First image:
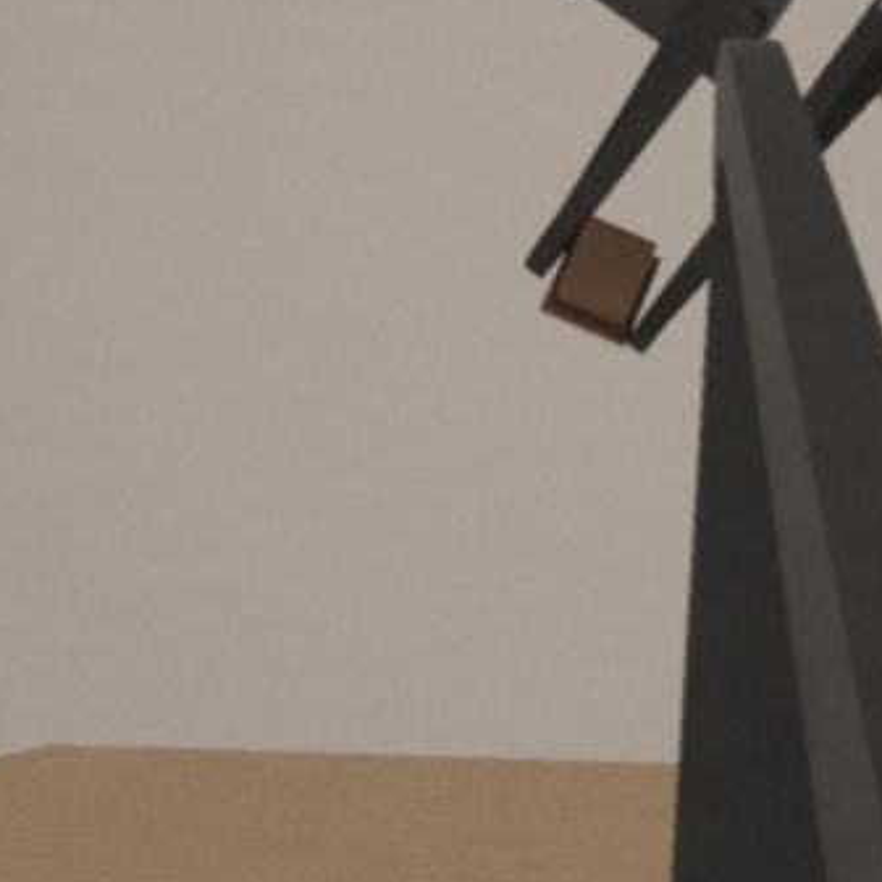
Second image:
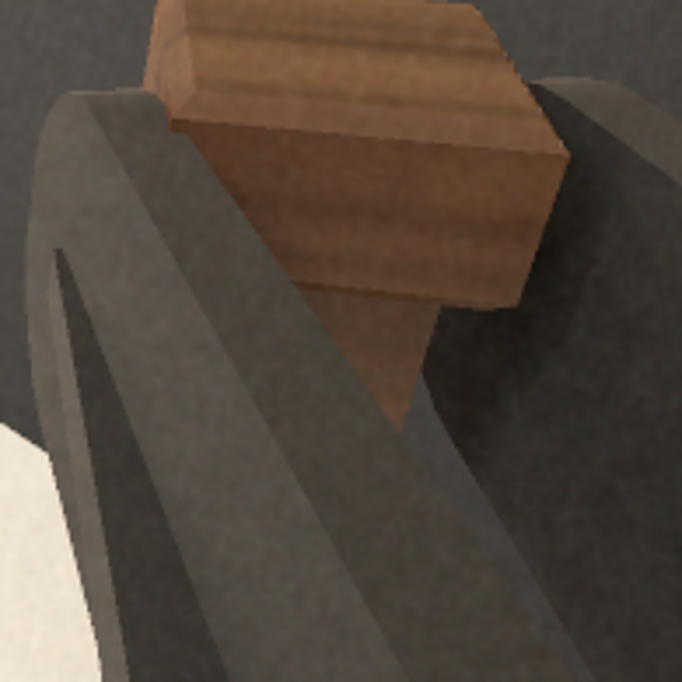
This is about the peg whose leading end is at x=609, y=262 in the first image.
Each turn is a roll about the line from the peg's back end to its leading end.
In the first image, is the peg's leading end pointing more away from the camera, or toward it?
toward

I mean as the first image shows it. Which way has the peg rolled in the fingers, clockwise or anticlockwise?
anticlockwise

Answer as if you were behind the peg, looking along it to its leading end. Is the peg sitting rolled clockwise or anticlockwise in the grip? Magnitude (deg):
clockwise, 13 degrees

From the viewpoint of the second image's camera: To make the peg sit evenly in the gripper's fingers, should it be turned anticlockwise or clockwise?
anticlockwise
